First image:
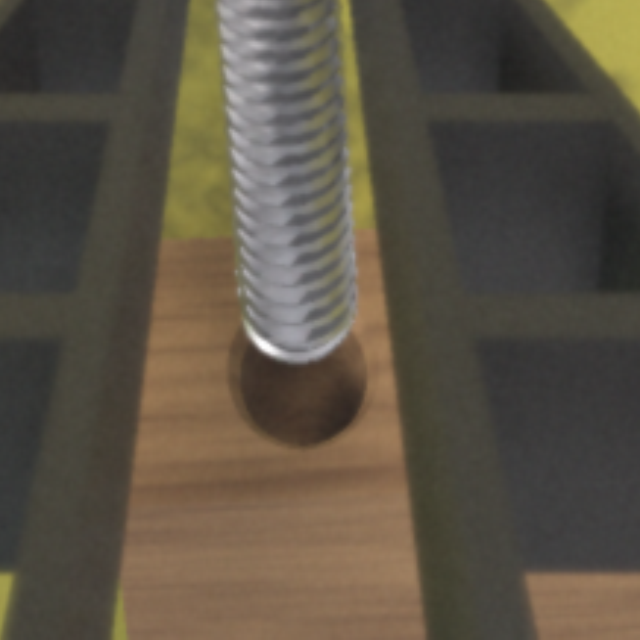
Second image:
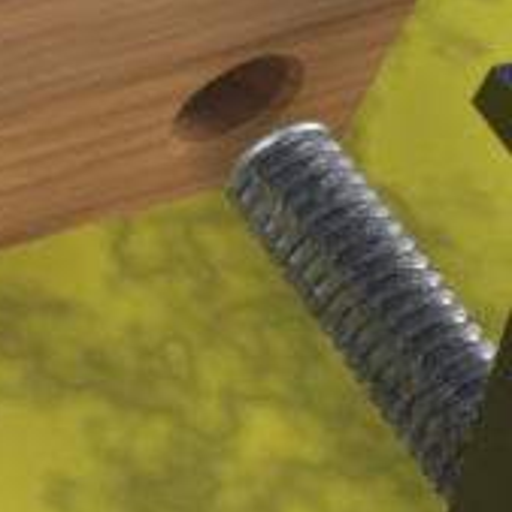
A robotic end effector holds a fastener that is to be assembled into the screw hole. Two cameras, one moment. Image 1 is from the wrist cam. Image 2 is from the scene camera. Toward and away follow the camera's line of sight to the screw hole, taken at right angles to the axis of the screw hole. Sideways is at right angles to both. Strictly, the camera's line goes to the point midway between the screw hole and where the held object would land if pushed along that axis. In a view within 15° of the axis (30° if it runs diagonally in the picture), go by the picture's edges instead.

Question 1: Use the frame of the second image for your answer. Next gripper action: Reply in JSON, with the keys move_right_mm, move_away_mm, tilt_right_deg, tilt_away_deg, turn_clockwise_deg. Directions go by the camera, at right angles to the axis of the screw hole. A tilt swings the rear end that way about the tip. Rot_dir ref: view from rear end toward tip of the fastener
{"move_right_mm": -0.2, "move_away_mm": 0.2, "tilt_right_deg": 0, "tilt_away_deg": 0, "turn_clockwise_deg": 0}
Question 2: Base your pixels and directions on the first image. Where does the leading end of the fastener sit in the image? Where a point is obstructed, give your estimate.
(298, 304)
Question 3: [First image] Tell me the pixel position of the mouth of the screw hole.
(302, 363)
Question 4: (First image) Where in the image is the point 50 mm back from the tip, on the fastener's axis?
(280, 36)
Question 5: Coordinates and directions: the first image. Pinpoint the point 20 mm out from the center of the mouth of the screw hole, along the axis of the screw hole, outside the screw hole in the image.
(295, 262)
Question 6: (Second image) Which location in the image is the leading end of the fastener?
(274, 158)
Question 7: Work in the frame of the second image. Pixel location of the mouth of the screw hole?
(235, 107)
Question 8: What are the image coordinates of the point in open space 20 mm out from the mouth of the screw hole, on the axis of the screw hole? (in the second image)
(299, 194)
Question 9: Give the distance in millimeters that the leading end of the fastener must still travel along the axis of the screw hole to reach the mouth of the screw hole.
12 mm
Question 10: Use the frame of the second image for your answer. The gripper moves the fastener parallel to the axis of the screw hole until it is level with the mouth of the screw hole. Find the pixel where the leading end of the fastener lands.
(236, 106)
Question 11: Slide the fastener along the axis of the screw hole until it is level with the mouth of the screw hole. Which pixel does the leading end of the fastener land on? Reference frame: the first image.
(302, 365)
